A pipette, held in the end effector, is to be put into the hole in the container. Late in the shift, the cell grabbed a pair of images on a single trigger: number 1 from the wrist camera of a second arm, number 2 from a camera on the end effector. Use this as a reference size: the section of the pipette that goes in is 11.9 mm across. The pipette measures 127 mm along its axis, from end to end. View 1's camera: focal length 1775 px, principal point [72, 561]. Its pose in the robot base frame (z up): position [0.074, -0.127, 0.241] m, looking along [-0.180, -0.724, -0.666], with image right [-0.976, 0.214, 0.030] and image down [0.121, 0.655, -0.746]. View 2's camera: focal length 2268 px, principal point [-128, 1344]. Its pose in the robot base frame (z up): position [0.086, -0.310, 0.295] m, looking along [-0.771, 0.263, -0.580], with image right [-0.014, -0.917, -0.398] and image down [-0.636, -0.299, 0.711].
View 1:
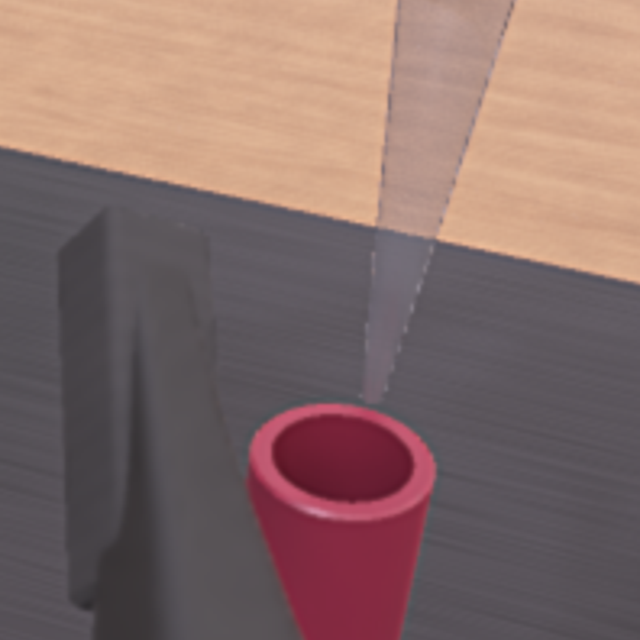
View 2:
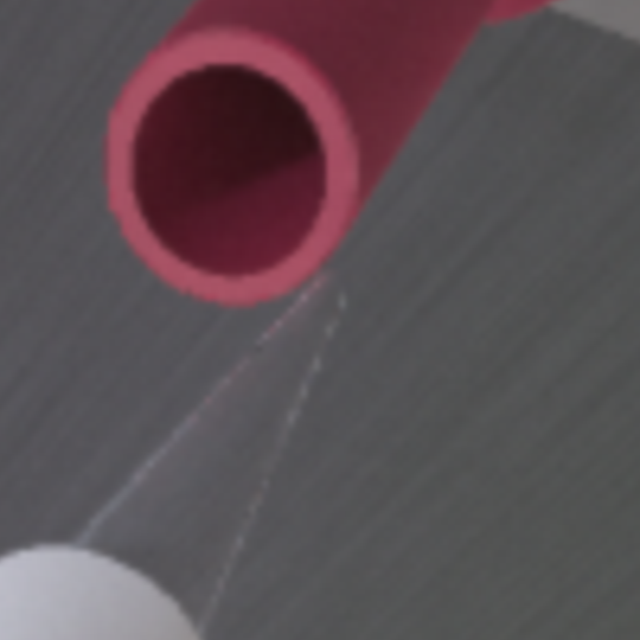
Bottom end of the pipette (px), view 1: [371, 398]
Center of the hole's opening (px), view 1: [342, 457]
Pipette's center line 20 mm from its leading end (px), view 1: [404, 242]
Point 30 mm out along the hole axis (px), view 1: [384, 208]
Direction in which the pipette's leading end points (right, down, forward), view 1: [-0.05, 0.74, 0.67]
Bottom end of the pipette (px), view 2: [334, 284]
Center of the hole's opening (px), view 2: [227, 173]
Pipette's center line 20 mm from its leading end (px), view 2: [250, 414]
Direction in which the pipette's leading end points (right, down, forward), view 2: [0.41, -0.72, 0.56]
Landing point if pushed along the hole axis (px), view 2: [335, 283]
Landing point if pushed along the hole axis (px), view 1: [371, 399]
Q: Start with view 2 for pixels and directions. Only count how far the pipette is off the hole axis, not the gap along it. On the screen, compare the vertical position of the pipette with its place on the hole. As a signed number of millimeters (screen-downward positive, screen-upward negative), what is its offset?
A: +6.4 mm
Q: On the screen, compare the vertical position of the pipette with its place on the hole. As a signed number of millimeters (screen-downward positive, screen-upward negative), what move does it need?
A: -6.4 mm
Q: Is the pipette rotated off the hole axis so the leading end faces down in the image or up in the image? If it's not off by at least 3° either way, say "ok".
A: ok
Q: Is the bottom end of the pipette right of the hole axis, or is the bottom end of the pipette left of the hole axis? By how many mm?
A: 9.4 mm right
